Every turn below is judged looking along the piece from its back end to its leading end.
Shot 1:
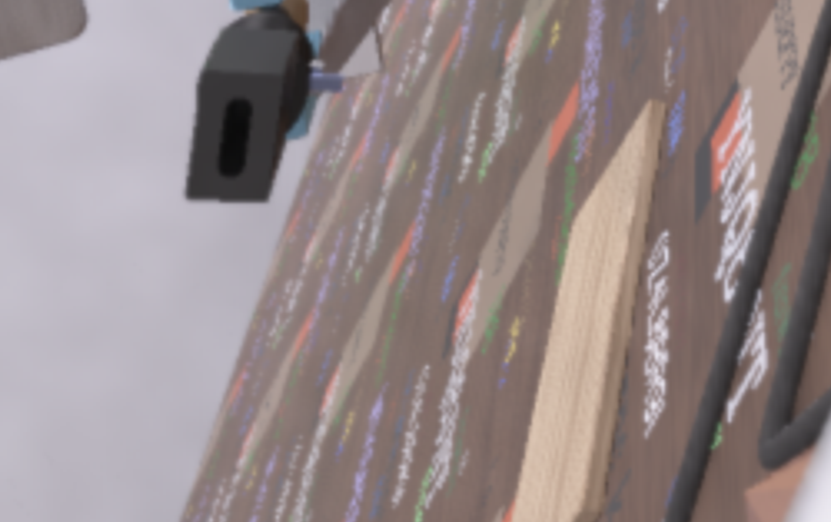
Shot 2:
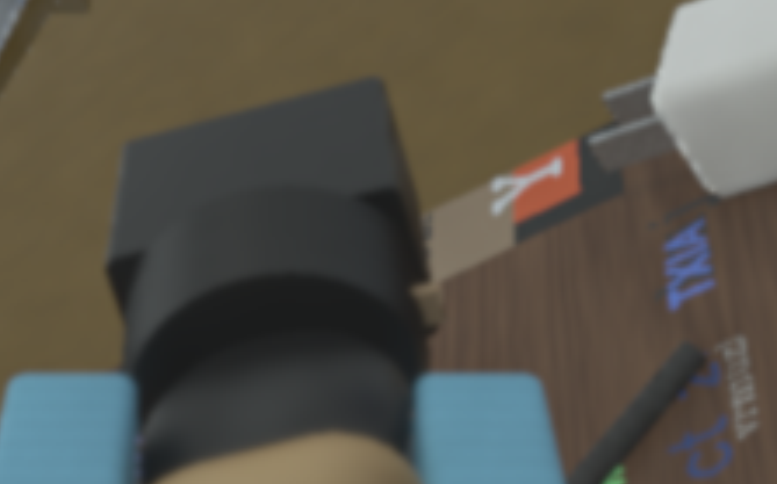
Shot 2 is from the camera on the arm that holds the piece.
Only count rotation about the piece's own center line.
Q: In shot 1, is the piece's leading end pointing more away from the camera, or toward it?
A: Toward
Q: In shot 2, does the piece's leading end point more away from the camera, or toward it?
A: Away
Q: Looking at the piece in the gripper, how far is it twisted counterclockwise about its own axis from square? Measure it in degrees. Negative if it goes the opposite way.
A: 16.0
